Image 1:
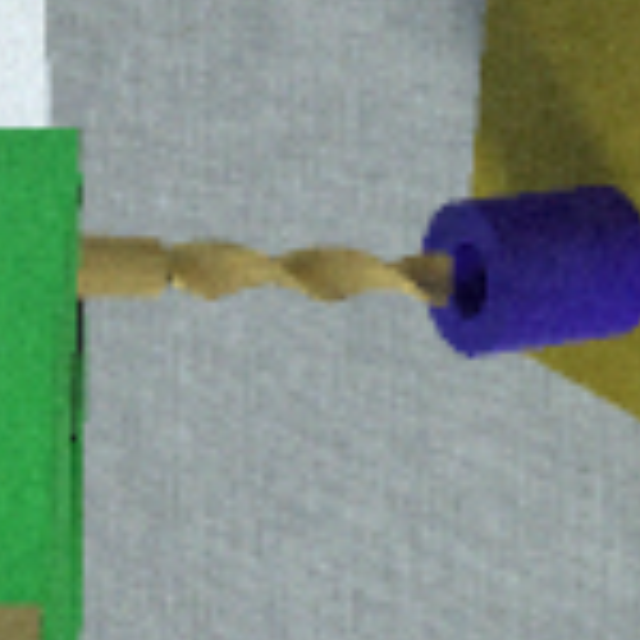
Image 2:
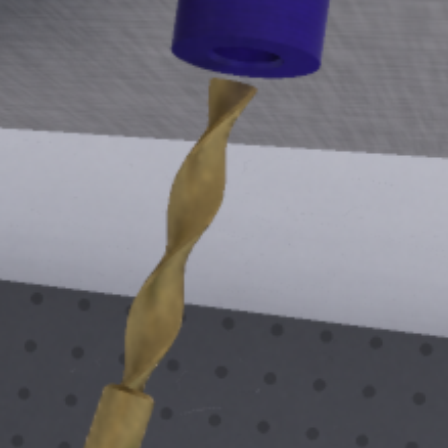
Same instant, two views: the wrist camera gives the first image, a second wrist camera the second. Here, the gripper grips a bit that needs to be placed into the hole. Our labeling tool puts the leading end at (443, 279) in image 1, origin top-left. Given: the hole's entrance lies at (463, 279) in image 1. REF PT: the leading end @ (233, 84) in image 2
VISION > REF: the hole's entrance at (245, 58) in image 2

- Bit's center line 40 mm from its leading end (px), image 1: (102, 265)
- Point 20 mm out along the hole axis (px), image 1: (290, 301)
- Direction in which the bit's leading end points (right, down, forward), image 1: [0.84, 0.05, 0.55]
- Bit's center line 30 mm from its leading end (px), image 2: (143, 353)
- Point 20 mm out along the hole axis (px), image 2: (219, 245)
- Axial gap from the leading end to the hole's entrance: 3 mm
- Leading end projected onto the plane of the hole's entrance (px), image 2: (237, 54)
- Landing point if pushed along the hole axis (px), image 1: (470, 275)

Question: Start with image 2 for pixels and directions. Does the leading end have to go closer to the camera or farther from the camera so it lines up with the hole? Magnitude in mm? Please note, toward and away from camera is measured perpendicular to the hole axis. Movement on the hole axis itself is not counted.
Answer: Farther, 1 mm

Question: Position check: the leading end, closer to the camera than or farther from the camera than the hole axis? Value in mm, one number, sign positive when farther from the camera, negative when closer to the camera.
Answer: -1

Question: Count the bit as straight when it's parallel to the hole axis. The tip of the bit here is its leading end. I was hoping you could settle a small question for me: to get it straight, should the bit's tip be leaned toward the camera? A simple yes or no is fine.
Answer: Yes

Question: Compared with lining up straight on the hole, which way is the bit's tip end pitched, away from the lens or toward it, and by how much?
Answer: Away from the lens, 4°

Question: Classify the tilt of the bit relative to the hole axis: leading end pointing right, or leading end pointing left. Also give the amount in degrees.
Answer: Right, 10°

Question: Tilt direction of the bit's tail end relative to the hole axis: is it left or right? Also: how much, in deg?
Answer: Left, 10°

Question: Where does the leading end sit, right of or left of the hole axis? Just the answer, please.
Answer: Left

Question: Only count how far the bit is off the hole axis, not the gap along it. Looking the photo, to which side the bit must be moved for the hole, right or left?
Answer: Right

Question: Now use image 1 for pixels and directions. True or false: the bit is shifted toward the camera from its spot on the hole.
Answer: True
